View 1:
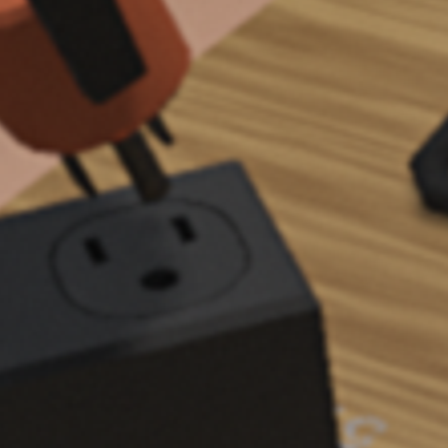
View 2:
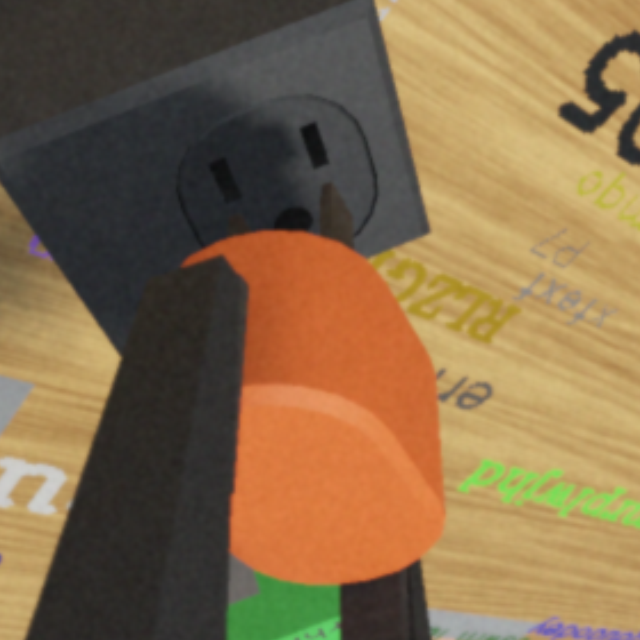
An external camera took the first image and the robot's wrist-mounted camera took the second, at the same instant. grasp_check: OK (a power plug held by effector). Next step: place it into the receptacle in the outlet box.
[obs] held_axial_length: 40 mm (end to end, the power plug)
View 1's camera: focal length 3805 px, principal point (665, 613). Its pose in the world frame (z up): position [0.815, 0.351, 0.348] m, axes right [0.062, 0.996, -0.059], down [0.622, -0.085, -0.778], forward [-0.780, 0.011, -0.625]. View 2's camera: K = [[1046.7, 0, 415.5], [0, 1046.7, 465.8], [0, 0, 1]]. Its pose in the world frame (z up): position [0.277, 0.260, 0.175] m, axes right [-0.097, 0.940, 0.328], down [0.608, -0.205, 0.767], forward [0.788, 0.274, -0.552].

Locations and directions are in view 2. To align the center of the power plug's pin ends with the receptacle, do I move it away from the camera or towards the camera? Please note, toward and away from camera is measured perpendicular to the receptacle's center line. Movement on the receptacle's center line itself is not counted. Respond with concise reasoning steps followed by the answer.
View 2: tip at (309, 243), receptacle at (281, 192)
View 1: tip at (140, 177), receptacle at (149, 258)
Let g be the gap along the axis, d the offset away from view 2's camera, and s the offset to the right in view 2
s ≈ 0.8 mm
In view 2 it looks 7.2 mm out along the axis: 0.65 g + 0.76 d = 7.2
In view 1 it looks 11.0 mm out along the axis: 0.84 g - 0.53 d + 0.1 s = 11.0
Solving: g = 12.3 mm, d = -1.1 mm
Answer: Away

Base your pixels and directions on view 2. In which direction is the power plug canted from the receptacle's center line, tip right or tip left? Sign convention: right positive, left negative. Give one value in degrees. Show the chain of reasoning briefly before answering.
Tip at (309, 243)
30 mm back along its center line: (304, 429)
If it were straight, that would be at (381, 415)
The difference has a component of 76.3 px left
At about 8.85 px/mm, that's 76.3 / 8.85 = 8.6 mm
Its back end leans asin(8.6 / 30) = 17° that way, so its tip points right
Answer: +17

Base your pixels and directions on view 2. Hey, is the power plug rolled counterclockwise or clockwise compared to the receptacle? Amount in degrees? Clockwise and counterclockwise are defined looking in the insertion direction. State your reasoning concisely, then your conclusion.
Across its tip, its midline runs from (260, 259) to (359, 226)
Matched to the receptacle, that would run from (256, 252) to (363, 233)
So it's rolled about 10° counterclockwise
Answer: Counterclockwise, 10°

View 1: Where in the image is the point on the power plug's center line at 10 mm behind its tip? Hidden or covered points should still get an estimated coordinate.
(108, 121)

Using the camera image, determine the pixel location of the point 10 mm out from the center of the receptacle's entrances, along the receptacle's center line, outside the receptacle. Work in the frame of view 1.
(138, 197)

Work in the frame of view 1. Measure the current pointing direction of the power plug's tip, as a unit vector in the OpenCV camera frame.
[0.34, 0.69, 0.64]

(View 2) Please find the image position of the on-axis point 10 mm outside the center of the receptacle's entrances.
(301, 239)

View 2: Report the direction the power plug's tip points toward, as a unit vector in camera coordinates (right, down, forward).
[-0.04, -0.82, 0.57]

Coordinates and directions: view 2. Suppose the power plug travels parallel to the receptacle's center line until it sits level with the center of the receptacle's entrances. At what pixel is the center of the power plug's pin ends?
(285, 184)

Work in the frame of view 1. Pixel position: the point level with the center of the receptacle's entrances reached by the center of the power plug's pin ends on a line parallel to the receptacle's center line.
(153, 253)
